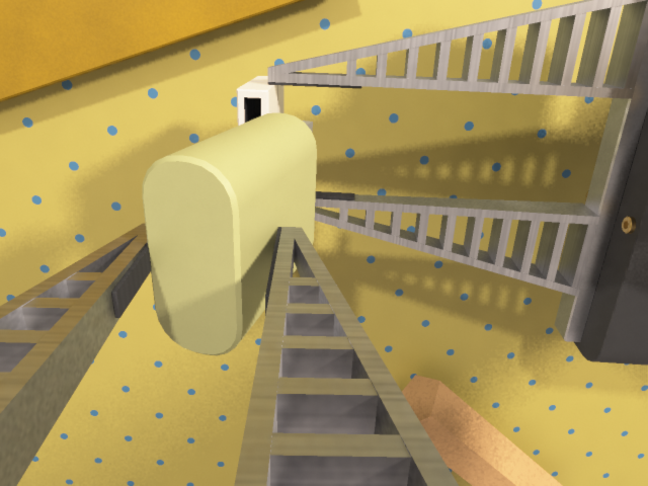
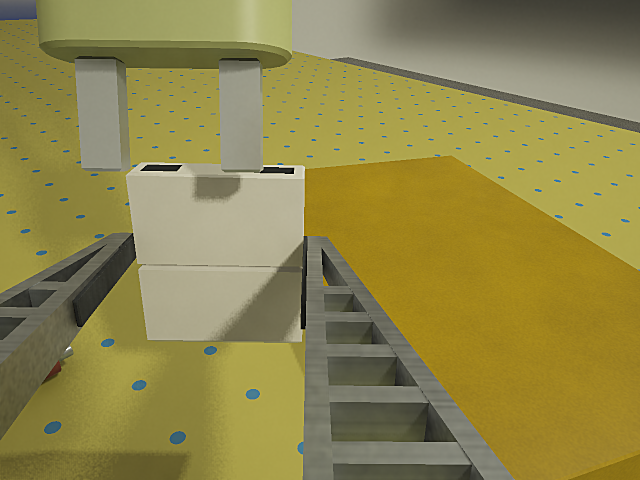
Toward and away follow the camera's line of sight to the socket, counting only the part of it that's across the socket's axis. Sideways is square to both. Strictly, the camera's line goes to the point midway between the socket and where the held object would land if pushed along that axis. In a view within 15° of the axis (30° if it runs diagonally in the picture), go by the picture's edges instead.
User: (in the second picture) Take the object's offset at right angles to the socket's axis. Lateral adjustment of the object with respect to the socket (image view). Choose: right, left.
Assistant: Right
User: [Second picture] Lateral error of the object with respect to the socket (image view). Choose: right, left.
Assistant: Left
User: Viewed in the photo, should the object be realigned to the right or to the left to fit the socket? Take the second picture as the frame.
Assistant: Right
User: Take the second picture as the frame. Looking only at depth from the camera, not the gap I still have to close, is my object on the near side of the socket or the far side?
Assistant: It's on the near side.
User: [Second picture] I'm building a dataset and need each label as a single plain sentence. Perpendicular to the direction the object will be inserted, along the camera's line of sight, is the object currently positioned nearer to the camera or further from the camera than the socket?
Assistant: It is positioned nearer to the camera.
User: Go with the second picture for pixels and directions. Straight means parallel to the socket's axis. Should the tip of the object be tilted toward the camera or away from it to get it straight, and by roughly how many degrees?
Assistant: Away from the camera, 14.2°
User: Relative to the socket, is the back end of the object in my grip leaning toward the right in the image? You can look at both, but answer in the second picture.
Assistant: Yes
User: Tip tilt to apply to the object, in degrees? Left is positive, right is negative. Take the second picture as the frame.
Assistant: -2.5°
